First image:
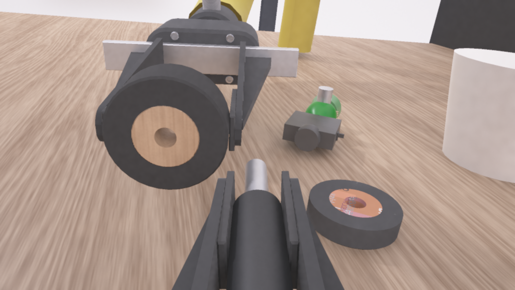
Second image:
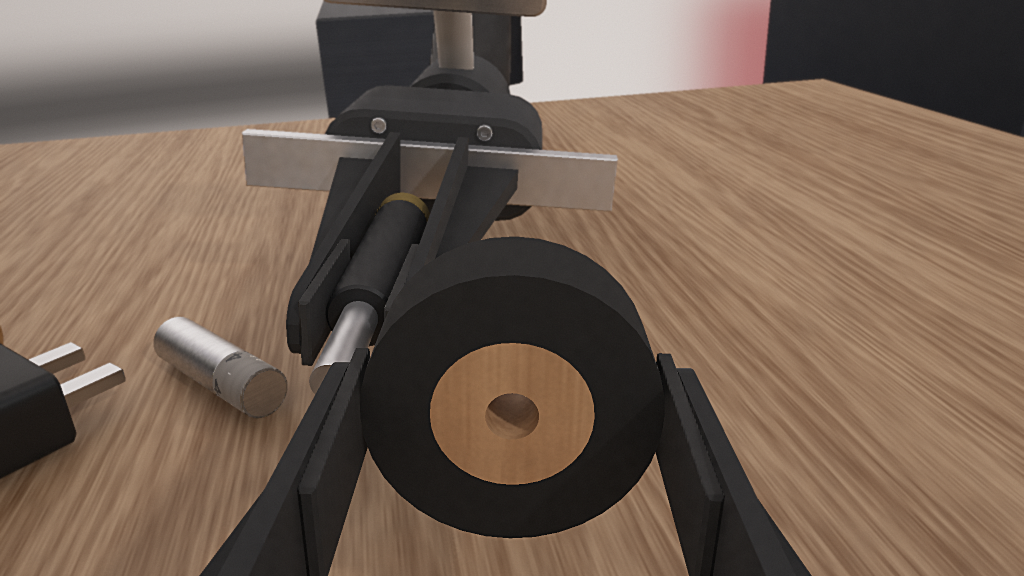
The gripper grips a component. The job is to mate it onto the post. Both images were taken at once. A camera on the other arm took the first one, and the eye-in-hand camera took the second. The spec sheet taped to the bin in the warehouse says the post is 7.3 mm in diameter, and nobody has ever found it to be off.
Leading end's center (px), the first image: (165, 137)
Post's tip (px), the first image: (255, 168)
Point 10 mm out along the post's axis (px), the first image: (255, 155)
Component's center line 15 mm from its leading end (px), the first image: (172, 120)
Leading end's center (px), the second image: (513, 361)
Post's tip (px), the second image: (330, 383)
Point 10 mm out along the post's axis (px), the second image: (315, 416)
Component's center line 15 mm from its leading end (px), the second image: (512, 411)
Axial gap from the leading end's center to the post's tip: 0.50 cm
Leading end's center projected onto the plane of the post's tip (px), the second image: (513, 346)
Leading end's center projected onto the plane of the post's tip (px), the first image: (162, 143)

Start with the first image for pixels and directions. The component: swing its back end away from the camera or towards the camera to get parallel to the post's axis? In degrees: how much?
Away, 2°

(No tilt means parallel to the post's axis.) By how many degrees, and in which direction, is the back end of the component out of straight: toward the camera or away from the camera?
2°, toward the camera

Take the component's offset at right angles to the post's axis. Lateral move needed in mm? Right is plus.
32.0 mm

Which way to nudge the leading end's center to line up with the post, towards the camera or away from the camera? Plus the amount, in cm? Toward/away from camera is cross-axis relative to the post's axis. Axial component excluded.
Away, 0.19 cm
